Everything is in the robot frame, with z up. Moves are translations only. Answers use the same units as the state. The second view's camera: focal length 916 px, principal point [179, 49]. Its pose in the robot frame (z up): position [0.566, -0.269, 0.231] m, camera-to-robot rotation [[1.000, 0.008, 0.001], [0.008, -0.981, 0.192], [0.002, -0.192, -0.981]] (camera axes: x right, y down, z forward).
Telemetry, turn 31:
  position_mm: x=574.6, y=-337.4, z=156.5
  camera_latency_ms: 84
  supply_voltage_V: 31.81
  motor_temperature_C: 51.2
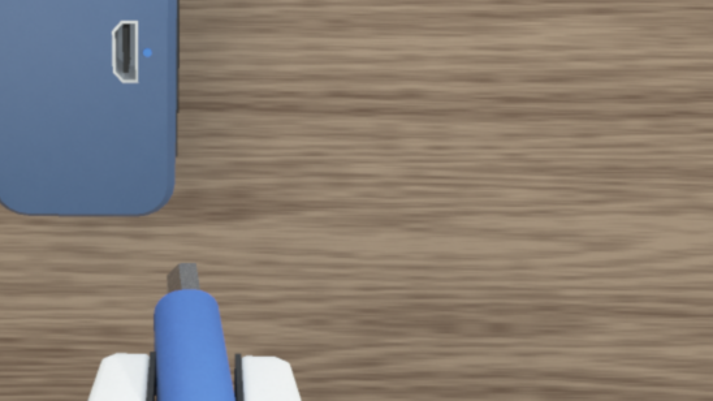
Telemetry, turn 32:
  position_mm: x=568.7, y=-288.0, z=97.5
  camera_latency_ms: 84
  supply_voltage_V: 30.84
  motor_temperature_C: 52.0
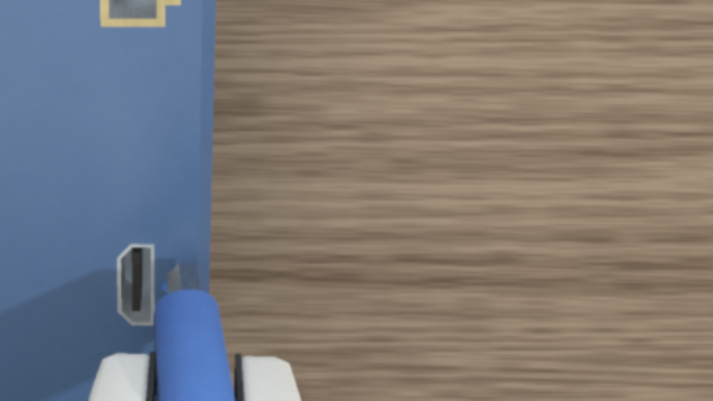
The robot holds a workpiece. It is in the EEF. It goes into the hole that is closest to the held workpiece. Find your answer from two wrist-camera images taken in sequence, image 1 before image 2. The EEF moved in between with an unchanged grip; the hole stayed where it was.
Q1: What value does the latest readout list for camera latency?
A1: 84 ms

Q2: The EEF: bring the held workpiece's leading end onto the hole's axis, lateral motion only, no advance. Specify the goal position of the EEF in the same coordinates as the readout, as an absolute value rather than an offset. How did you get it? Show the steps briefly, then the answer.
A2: Now at x=568.7, y=-288.0, z=97.5
Move by x=-7.2, y=0.2, z=0.1
x: 568.7 - 7.2 = 561.5
y: -288.0 + 0.2 = -287.8
z: 97.5 + 0.1 = 97.6
Answer: x=561.5, y=-287.8, z=97.6

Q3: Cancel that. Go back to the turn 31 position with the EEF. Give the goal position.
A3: x=574.6, y=-337.4, z=156.5
